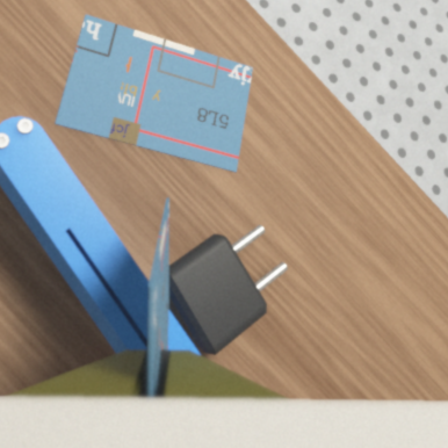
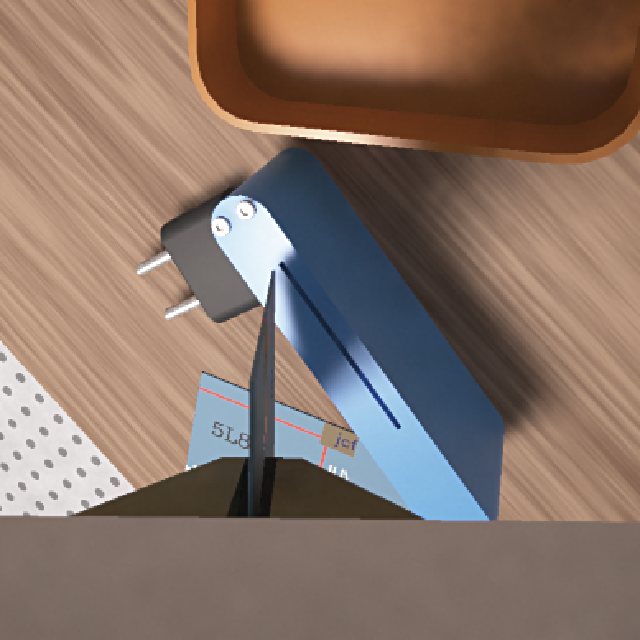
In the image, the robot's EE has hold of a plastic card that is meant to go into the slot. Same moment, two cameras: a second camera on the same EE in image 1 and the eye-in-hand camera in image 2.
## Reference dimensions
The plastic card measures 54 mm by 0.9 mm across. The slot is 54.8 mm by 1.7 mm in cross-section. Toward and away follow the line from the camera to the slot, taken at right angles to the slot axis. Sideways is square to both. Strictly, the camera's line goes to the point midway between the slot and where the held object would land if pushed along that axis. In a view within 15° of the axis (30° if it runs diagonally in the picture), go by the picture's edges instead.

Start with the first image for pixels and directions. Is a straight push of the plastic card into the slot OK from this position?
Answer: Not yet. Tilt the plastic card's rear end 18 degrees right and 17 degrees toward the top of the picture, pivoting on its leading end. Turn it 35 degrees counterclockwise, as seen from its rear end. Shift the plastic card 16 mm left and 5 mm toward the bottom of the picture. Then slide it straight in.
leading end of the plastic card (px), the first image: [167, 279]
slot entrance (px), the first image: [114, 296]
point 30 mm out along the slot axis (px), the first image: [135, 302]
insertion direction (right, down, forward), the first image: [-0.31, 0.27, 0.91]
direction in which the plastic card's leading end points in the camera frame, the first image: [0.01, 0.00, 1.00]
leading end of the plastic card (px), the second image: [273, 372]
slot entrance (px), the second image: [340, 346]
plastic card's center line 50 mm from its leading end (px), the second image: [263, 458]
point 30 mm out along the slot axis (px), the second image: [305, 417]
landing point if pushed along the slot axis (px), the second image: [285, 353]
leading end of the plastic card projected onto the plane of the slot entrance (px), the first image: [159, 279]

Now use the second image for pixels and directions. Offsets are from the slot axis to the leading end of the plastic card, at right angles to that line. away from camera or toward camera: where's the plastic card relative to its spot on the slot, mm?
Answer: away from camera, 11 mm

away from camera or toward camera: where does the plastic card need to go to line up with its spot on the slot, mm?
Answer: toward camera, 11 mm
